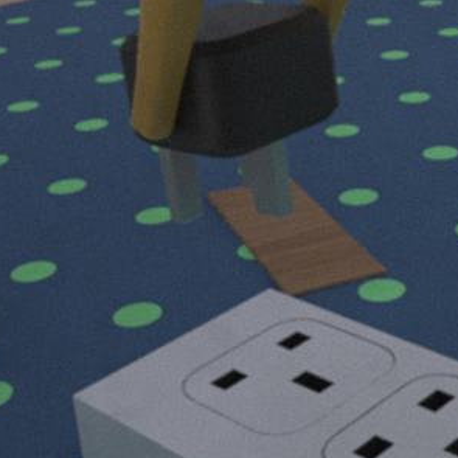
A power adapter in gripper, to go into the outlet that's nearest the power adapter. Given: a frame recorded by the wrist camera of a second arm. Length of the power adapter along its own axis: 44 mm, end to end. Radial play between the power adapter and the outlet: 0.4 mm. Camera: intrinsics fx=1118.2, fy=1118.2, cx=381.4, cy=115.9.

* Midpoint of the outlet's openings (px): (289, 371)
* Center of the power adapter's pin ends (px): (252, 208)
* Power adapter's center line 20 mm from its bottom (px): (239, 124)
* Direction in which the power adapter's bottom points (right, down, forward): [0.11, 0.95, 0.29]
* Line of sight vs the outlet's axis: 59°
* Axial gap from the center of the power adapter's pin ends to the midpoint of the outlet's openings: 44.1 mm
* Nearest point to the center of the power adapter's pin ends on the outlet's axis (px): (274, 203)
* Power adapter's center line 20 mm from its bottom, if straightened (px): (244, 125)

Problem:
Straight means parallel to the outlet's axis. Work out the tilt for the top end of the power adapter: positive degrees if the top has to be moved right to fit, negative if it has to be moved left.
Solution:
+3°

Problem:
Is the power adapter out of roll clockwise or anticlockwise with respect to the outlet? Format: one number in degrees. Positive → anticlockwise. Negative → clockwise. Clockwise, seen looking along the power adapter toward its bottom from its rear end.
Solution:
0

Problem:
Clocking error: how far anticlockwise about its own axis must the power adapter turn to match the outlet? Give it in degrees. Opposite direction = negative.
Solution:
0

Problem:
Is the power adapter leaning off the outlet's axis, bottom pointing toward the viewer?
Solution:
Yes

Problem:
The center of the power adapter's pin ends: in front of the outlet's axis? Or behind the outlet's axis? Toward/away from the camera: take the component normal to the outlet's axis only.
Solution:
In front

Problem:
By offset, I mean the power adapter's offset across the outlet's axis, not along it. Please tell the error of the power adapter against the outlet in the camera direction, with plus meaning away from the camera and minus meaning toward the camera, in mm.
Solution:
-1.5 mm
